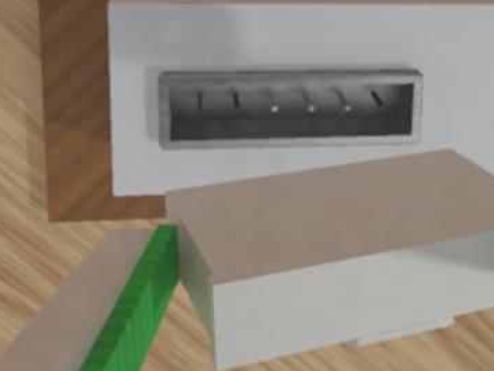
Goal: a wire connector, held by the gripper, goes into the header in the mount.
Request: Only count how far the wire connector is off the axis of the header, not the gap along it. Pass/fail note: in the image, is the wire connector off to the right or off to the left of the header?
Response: Off to the left

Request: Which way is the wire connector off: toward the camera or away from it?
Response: Away from the camera, 2.3 mm.

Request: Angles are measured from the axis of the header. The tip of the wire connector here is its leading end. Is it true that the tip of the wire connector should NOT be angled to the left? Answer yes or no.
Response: yes

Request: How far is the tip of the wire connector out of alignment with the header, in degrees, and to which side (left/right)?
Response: 13 degrees, left

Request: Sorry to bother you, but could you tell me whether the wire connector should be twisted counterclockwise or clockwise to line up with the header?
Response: Clockwise

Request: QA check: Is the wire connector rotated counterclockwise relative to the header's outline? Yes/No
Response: Yes
